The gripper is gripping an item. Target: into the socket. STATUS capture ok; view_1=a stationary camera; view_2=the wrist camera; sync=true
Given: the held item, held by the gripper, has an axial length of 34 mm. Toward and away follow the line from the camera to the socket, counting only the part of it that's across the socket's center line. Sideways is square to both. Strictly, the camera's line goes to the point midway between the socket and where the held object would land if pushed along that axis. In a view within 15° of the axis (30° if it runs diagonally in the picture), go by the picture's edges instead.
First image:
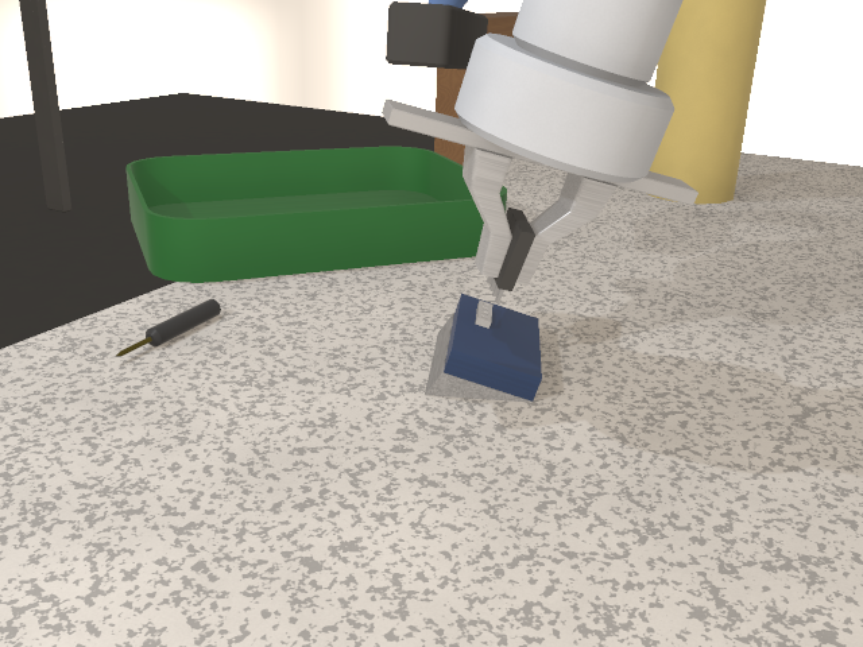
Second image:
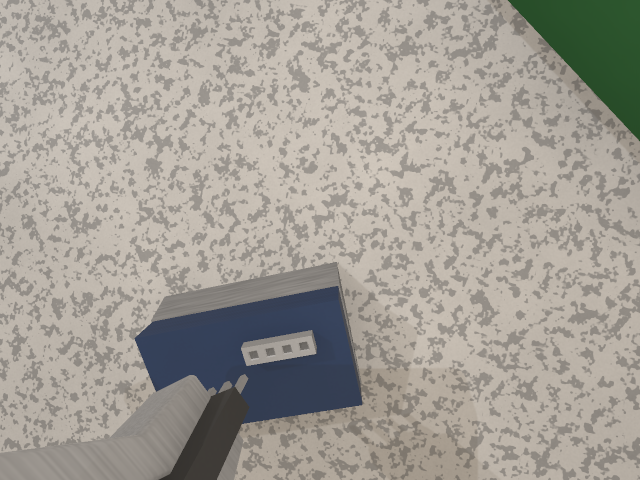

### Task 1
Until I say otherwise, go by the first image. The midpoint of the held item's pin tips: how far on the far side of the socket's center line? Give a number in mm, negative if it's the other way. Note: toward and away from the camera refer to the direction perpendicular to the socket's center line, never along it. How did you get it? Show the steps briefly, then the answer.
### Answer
The first image: leading end at (492, 292), socket at (485, 310)
The second image: leading end at (220, 387), socket at (278, 351)
Let g be the gap along the axis, d the offset away from the first image's camera, and s the offset to the right in the first image
s ≈ 0.3 mm
In the first image it looks 8.1 mm out along the axis: 0.94 g + 0.35 d = 8.1
In the second image it looks -11.7 mm across the axis (right is positive): 0.92 d + 0.4 s = -11.7
Solving: g = 13.4 mm, d = -12.8 mm
=> -12.8
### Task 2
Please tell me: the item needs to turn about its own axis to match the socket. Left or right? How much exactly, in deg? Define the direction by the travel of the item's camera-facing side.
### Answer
left, 17 degrees
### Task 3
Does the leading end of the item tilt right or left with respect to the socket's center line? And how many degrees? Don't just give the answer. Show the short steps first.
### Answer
Leading end at (492, 292)
30 mm back along its center line: (518, 228)
If it were straight, that would be at (517, 225)
The difference has a component of 2.6 px right
At about 2.54 px/mm, that's 2.6 / 2.54 = 1.0 mm
Its rear end leans asin(1.0 / 30) = 2° that way, so its leading end points left
=> left, 2 degrees
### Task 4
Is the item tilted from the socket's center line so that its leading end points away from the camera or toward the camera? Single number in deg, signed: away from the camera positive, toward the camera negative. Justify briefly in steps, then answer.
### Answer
If it were straight, the item would be seen about 71° from end-on
It's seen about 65° from end-on
Its rear end leans 71 - 65 = 6° toward the camera, so its leading end points away from the camera
=> 6
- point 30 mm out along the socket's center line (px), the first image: (508, 247)
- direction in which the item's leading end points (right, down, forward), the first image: [-0.31, 0.82, 0.48]
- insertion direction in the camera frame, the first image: [-0.30, 0.88, 0.38]
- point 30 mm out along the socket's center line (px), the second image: (253, 436)
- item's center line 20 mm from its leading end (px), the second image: (176, 460)
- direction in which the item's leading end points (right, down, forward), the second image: [0.15, -0.29, 0.94]
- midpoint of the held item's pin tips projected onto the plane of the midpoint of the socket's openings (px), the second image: (235, 355)
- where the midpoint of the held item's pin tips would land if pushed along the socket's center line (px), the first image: (482, 321)
